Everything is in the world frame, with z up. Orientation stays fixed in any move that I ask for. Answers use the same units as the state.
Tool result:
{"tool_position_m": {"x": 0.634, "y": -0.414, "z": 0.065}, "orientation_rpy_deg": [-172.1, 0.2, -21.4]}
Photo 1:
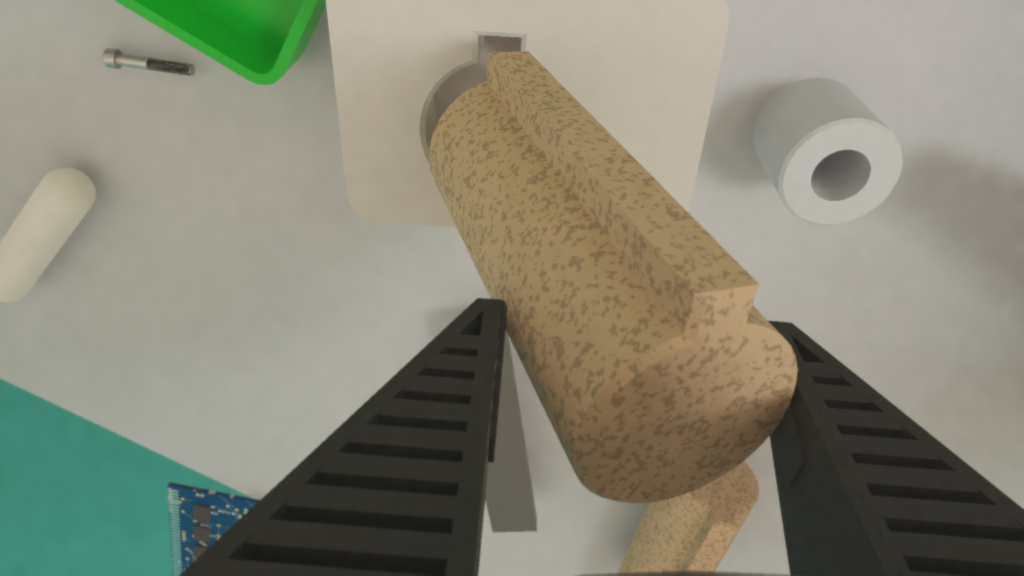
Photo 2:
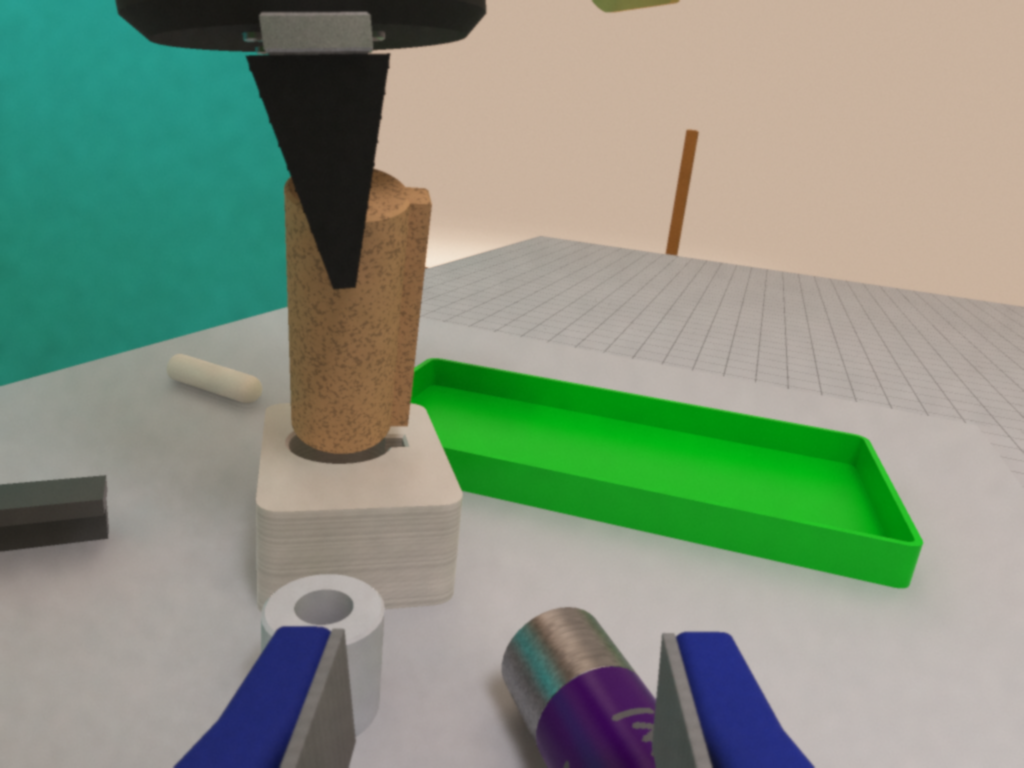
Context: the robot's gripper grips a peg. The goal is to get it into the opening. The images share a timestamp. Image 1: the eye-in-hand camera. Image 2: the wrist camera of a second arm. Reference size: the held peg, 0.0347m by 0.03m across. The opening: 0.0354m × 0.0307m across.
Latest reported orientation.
[-172.1, 0.2, -21.4]
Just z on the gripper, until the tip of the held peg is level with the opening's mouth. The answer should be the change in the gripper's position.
{"x": 0.000, "y": 0.000, "z": -0.008}
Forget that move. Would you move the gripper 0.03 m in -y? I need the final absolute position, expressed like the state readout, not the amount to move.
{"x": 0.634, "y": -0.444, "z": 0.065}
